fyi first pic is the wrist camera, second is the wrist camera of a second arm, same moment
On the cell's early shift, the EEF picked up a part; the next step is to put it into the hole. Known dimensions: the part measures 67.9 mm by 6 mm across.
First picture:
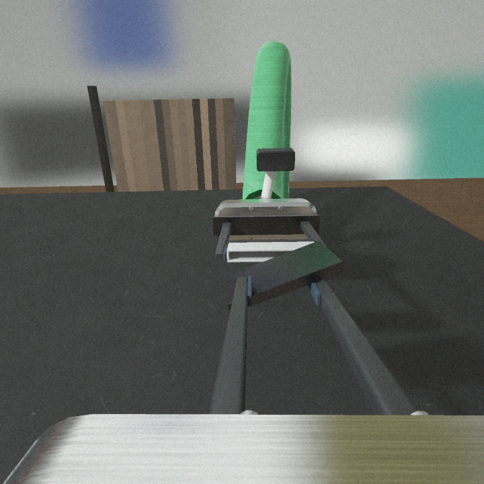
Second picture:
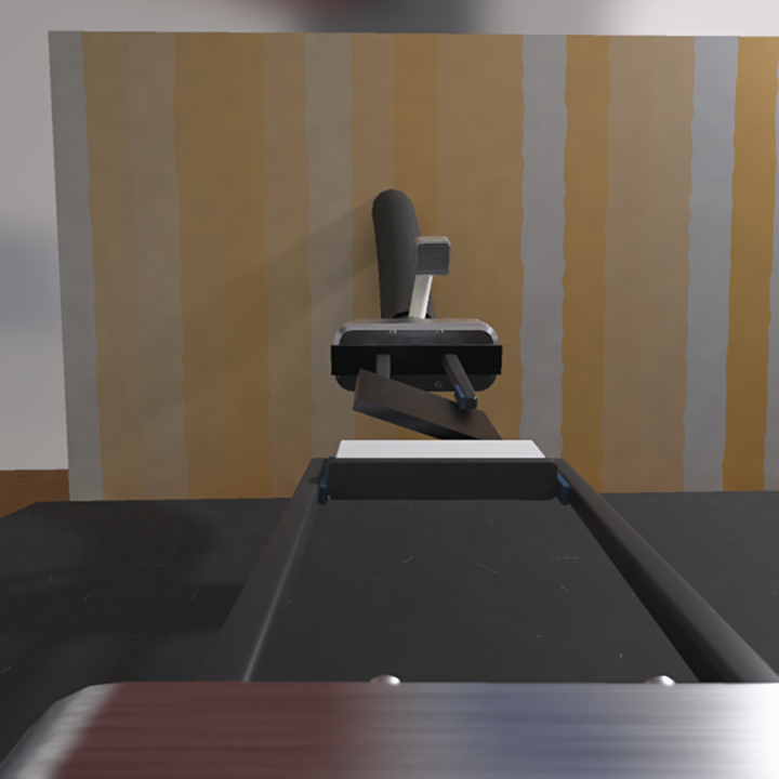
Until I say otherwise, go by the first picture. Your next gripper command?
Tilt the part's rear end 3 degrees to the left, pivoting on its leading end. Roll it 20 degrees clockwise, as seen from its rear end. Shift the part 0.6 mm to the left and 2.3 mm away from the viewer. Then slide it straight in.

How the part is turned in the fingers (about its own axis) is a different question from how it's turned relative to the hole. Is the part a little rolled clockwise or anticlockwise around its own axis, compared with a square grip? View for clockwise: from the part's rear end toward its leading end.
anticlockwise

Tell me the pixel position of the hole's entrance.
[273, 255]

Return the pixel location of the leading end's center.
[275, 261]

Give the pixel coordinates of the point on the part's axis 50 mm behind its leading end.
[284, 285]

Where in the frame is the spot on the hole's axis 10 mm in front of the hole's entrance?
[274, 259]

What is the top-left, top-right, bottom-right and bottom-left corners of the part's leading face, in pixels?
[229, 274], [318, 240], [321, 248], [232, 281]

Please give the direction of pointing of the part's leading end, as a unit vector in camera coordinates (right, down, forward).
[-0.01, -0.21, 0.98]

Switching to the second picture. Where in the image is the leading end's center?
[431, 429]

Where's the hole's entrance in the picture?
[436, 453]

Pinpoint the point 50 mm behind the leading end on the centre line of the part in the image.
[421, 397]

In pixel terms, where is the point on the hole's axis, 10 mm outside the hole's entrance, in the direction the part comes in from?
[434, 444]

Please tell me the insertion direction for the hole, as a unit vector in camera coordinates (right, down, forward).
[-0.01, 0.22, -0.98]

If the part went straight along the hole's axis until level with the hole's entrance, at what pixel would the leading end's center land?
[435, 447]

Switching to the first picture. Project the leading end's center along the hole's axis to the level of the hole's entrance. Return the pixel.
[273, 252]

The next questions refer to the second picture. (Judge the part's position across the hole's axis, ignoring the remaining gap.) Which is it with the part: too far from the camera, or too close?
Too close to the camera, 2.4 mm.

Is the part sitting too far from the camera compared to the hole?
No
